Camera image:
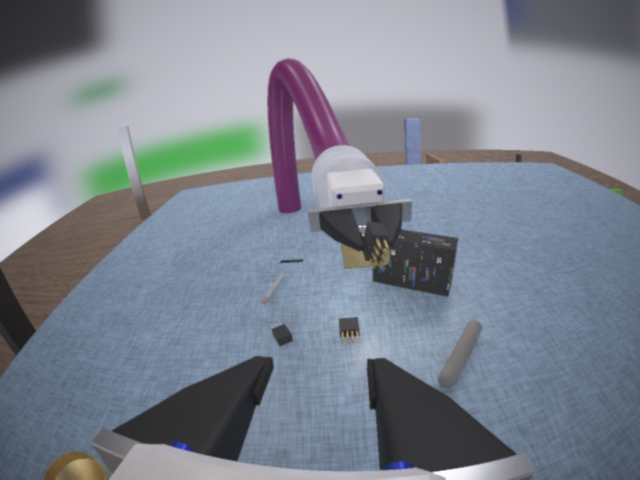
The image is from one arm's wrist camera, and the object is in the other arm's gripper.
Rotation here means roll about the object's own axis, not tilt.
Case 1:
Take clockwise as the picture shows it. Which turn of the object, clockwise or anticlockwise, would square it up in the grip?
Anticlockwise
